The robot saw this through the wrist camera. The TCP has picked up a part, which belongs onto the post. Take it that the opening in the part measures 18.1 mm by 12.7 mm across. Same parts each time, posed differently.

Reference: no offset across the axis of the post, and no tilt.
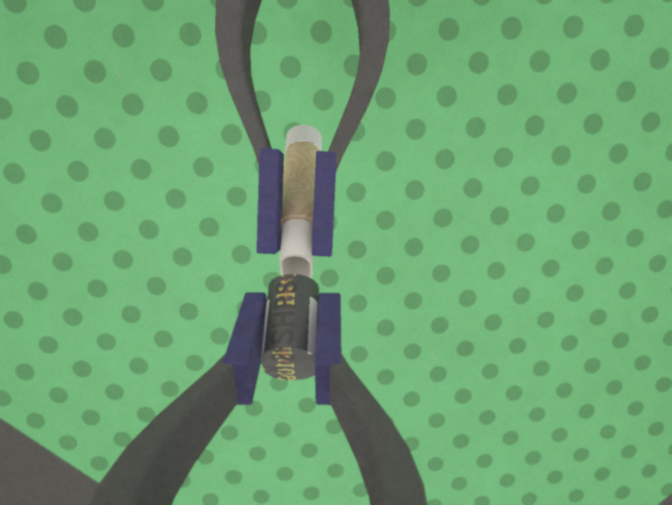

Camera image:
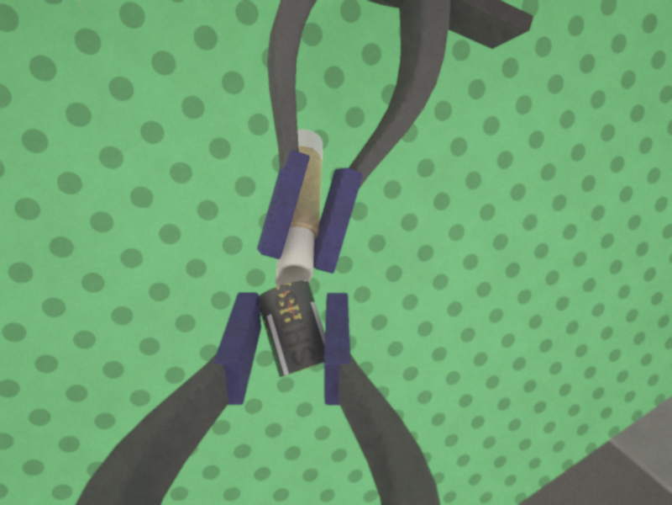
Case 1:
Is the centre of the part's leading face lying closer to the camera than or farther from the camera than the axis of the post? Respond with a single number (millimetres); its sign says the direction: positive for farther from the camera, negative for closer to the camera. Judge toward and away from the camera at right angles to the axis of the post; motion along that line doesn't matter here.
-0.7
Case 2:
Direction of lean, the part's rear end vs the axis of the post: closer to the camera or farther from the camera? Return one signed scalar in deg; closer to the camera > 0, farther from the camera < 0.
-23
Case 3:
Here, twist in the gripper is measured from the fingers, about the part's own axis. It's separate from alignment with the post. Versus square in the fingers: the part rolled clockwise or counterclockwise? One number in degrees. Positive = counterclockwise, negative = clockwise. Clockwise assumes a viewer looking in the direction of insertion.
-14
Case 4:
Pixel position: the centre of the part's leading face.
(282, 291)
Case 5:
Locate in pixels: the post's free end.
(293, 278)
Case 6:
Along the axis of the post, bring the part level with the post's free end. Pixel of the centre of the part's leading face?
(283, 276)
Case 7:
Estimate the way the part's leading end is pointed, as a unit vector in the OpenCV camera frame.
[-0.31, -0.93, 0.21]

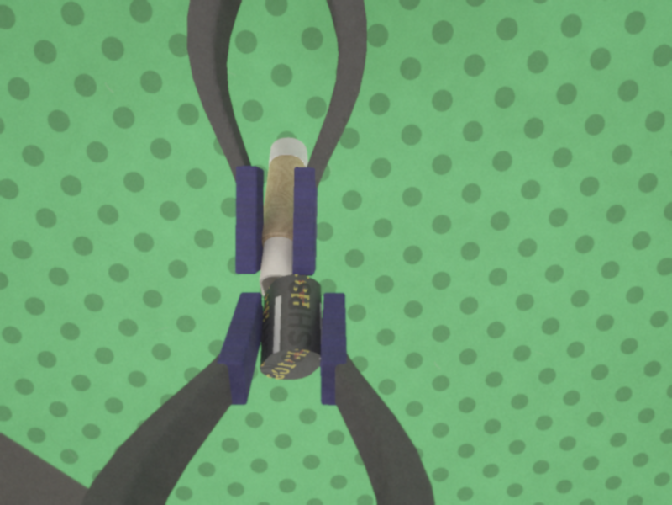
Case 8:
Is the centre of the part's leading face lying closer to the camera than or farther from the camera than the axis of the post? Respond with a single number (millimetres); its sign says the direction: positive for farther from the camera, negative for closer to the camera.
-0.8
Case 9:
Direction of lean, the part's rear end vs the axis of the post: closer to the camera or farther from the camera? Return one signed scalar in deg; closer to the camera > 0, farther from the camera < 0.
-1
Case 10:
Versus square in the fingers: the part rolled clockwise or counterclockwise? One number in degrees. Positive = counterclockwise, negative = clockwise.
-27
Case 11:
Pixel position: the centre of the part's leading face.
(292, 292)
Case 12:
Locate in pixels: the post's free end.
(277, 288)
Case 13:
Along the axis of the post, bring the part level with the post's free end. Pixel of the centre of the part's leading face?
(292, 288)
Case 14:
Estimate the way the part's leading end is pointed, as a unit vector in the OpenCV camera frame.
[-0.04, -0.80, 0.60]

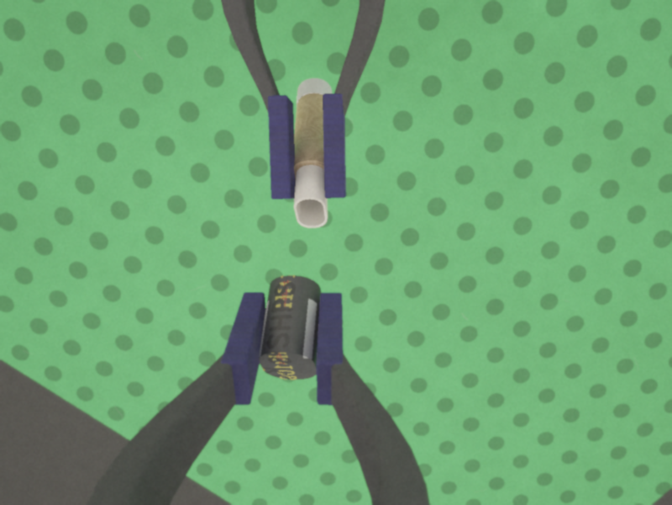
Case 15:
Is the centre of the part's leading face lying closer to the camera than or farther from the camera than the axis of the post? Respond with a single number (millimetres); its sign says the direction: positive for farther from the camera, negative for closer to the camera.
8.0
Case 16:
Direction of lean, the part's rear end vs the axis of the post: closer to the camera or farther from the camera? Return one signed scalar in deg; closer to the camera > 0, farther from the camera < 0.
-3
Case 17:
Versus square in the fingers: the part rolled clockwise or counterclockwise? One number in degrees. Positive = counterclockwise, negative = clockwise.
5
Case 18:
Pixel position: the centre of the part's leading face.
(296, 292)
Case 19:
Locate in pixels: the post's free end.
(310, 213)
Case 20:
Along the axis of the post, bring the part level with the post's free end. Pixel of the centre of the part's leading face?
(300, 226)
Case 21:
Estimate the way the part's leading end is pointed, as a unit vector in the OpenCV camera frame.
[0.05, -0.82, 0.56]

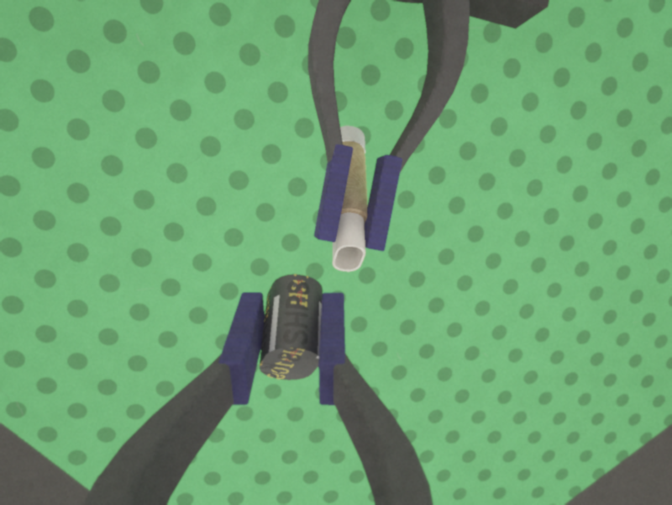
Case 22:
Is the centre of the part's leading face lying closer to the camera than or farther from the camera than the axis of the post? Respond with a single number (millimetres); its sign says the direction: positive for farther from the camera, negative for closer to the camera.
-8.9
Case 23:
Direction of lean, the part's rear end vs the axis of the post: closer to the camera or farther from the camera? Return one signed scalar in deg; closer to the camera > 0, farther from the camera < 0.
0
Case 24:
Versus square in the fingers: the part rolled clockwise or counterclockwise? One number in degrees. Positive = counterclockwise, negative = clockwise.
-21
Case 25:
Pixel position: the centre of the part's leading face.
(294, 292)
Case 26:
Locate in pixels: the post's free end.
(348, 258)
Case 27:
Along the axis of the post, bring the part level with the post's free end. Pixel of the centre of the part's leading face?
(297, 242)
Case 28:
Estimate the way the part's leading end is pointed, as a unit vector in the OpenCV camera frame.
[0.00, -0.78, 0.62]

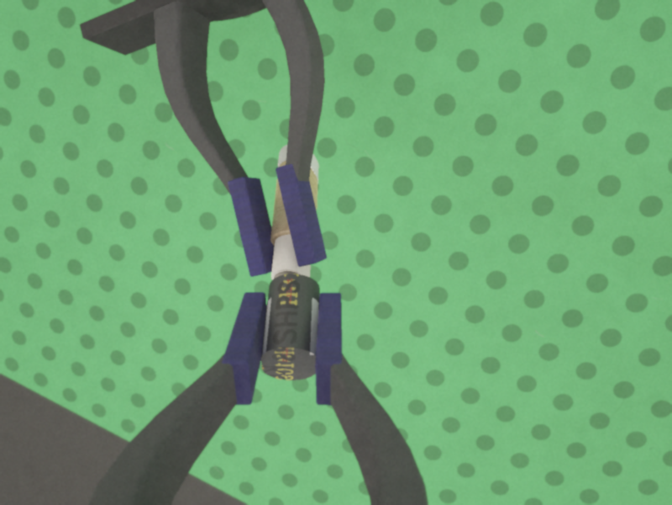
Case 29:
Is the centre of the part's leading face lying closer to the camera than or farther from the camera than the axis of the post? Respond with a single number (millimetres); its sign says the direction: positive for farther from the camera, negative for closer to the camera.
-8.0
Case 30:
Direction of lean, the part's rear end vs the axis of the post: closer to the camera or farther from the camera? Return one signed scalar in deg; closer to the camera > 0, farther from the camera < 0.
-1
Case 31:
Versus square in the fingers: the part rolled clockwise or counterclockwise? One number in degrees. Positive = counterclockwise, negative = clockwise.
-5
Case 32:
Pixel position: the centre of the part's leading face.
(294, 292)
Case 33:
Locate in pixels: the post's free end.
(290, 282)
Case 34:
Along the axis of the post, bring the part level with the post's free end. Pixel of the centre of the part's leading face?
(295, 269)
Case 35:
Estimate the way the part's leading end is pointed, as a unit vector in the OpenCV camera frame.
[0.00, -0.78, 0.62]

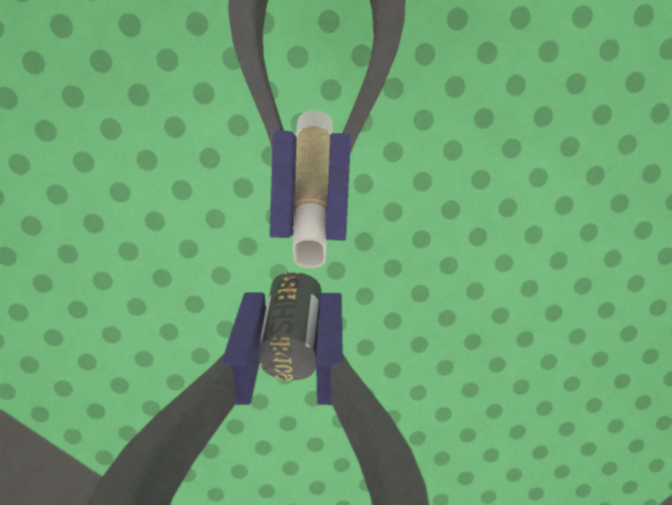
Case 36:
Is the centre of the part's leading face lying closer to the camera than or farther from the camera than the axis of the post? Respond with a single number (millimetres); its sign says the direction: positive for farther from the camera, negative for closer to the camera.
6.5
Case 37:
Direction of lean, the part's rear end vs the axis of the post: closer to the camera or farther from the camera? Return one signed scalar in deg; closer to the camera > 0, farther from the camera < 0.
8
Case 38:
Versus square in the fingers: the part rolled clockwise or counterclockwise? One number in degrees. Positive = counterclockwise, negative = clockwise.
0
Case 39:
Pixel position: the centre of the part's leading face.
(296, 294)
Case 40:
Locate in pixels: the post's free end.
(309, 253)
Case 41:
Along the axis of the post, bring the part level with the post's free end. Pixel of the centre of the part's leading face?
(298, 264)
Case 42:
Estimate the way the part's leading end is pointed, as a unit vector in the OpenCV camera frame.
[0.05, -0.69, 0.72]

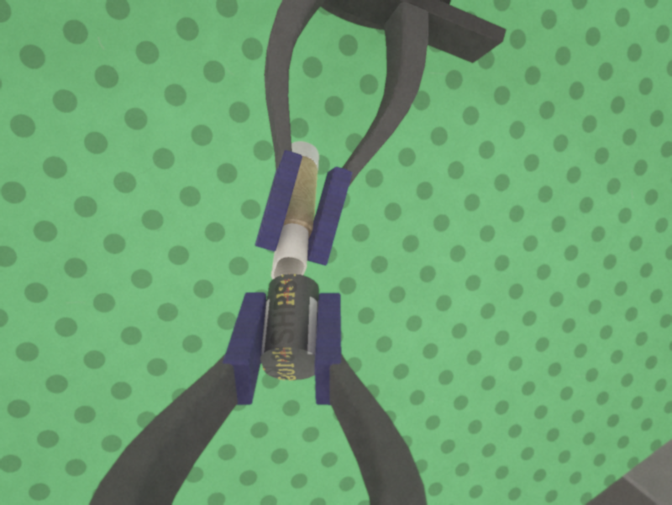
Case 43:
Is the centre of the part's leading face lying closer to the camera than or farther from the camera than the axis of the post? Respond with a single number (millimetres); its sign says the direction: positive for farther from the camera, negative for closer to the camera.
-3.6
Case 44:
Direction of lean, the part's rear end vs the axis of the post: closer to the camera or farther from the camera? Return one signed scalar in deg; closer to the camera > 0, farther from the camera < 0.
-6
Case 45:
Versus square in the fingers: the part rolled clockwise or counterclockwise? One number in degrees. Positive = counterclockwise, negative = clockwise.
0
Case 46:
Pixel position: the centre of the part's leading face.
(294, 292)
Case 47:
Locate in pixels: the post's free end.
(288, 270)
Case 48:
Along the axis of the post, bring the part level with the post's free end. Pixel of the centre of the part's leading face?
(297, 264)
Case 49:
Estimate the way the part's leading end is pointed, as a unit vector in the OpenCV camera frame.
[0.00, -0.78, 0.62]
